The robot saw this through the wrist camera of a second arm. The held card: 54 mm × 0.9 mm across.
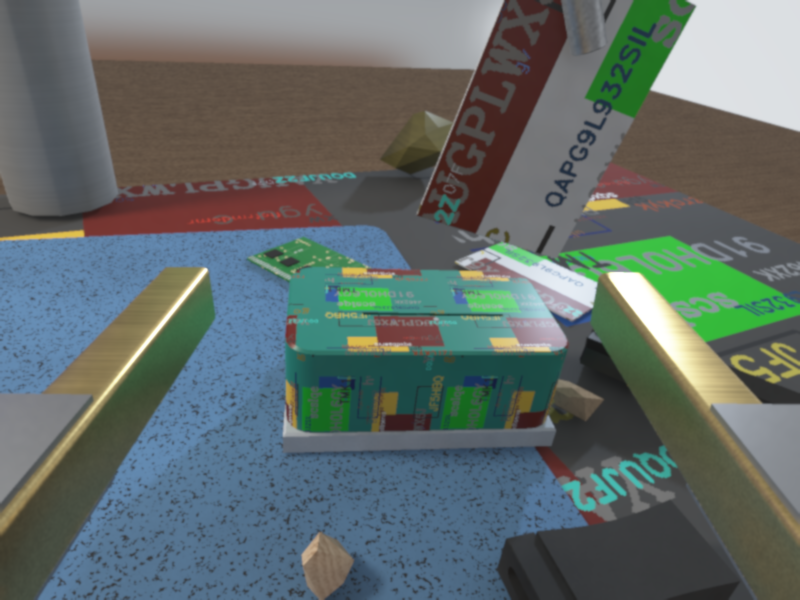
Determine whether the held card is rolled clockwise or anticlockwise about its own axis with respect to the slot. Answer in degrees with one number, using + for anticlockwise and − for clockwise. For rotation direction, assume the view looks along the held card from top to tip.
-1

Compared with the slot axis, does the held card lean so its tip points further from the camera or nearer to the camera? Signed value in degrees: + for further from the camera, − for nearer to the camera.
-4

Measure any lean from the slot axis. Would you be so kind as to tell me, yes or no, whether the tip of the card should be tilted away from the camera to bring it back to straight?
Yes

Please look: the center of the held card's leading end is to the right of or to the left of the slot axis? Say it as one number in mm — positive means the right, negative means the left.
15

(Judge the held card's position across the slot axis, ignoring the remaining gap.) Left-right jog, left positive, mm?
15 mm

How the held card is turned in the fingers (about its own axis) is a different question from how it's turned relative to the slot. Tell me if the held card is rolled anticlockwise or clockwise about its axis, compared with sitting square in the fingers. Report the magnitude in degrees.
0°

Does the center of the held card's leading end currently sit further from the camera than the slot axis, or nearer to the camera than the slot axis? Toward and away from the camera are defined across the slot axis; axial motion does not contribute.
nearer

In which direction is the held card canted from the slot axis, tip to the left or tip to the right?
left

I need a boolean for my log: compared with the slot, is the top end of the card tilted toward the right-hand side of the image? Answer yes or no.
yes

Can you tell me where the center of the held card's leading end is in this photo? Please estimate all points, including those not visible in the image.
(488, 237)

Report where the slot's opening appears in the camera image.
(434, 314)

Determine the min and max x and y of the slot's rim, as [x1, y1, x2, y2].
[363, 312, 502, 316]

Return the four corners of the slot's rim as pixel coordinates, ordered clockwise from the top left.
(363, 312), (501, 314), (502, 316), (364, 314)

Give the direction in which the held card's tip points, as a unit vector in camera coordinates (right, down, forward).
[-0.35, 0.82, 0.45]

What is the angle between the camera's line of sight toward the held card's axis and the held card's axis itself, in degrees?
72°

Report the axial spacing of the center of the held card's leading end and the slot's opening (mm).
36 mm

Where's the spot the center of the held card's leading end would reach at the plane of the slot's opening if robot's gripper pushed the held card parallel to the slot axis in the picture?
(472, 323)

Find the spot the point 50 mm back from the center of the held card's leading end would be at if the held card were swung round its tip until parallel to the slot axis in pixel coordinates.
(517, 86)
